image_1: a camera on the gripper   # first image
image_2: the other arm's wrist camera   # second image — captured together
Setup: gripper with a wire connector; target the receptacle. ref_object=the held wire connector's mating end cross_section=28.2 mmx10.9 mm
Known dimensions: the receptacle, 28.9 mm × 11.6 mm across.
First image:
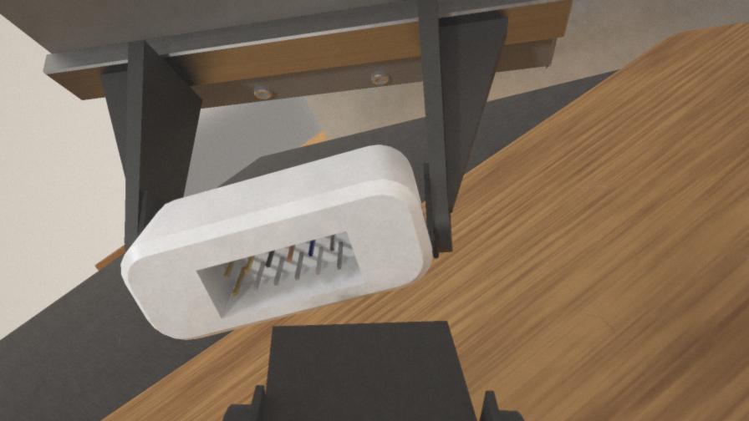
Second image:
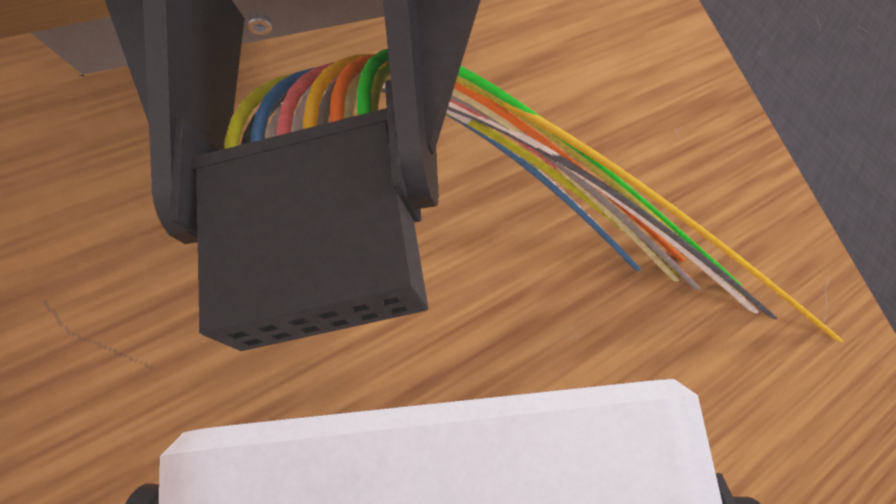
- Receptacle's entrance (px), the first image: (281, 276)
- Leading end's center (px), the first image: (360, 346)
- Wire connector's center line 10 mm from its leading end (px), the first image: (364, 395)
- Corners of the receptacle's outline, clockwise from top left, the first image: (195, 270), (346, 231), (364, 282), (221, 318)
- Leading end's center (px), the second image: (319, 322)
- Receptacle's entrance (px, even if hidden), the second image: (431, 410)
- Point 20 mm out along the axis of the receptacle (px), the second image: (415, 249)
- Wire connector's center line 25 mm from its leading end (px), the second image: (304, 163)
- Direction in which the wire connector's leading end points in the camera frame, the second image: [0.17, 0.91, -0.38]
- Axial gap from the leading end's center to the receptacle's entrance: 13.3 mm
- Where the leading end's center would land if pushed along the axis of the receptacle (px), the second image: (324, 425)
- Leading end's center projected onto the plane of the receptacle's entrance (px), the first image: (360, 298)

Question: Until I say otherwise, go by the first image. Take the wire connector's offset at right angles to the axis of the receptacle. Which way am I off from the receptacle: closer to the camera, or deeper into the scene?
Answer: Deeper into the scene.

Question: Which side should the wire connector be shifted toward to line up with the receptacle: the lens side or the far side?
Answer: the lens side

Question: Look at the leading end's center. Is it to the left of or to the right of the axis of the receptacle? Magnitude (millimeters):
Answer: Right, 15.2 mm

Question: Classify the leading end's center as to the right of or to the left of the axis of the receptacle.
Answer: Right

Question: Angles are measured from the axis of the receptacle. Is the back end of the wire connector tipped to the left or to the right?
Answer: right

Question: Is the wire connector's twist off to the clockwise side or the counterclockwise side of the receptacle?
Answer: clockwise

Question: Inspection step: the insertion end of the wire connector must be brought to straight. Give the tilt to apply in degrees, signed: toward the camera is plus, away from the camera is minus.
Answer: -4°

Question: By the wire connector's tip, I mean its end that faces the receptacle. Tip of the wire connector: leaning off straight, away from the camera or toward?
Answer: Toward

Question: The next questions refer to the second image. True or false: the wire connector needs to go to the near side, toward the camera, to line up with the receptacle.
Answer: True

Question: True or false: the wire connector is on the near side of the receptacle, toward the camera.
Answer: False

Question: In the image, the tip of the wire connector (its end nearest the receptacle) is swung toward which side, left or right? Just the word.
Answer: right

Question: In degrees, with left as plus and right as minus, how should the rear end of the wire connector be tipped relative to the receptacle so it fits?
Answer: -3°
